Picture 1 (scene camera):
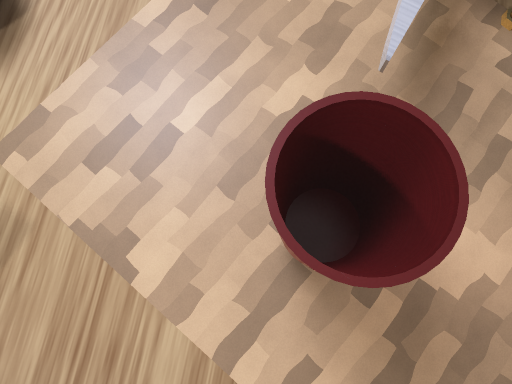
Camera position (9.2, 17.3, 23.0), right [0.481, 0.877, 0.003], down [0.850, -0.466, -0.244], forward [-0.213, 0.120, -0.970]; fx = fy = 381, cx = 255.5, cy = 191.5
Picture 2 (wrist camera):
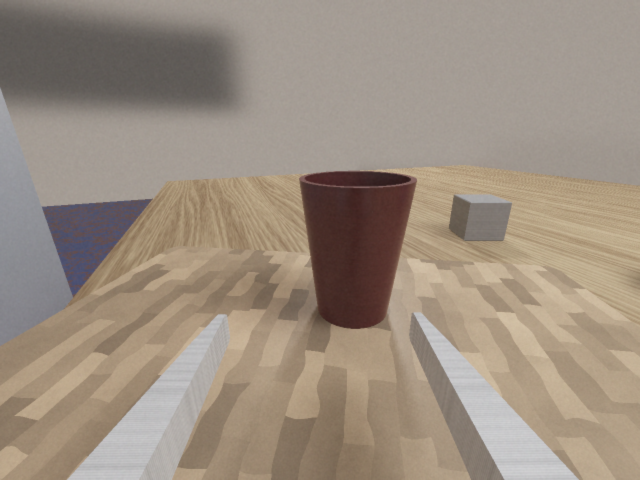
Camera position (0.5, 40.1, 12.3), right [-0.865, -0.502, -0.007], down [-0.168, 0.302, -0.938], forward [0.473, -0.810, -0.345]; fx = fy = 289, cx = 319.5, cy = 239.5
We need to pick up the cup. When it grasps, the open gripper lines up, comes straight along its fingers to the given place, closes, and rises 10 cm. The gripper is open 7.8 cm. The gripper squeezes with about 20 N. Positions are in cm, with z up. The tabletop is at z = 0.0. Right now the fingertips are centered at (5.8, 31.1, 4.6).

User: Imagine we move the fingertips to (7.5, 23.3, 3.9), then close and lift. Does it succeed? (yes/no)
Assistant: yes

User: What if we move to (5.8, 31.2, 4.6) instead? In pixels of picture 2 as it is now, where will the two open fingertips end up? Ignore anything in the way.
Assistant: (228, 326) and (410, 324)

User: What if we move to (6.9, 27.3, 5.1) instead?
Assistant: (265, 275) and (407, 274)

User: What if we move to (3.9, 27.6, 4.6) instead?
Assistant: (309, 298) and (466, 297)

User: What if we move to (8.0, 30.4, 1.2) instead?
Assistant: (216, 359) and (363, 357)

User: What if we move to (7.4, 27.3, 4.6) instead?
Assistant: (259, 280) and (397, 279)

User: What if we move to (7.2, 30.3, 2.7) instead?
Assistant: (225, 341) and (381, 340)

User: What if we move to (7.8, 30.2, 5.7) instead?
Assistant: (209, 283) and (373, 281)

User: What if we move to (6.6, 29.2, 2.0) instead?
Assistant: (250, 343) and (397, 341)
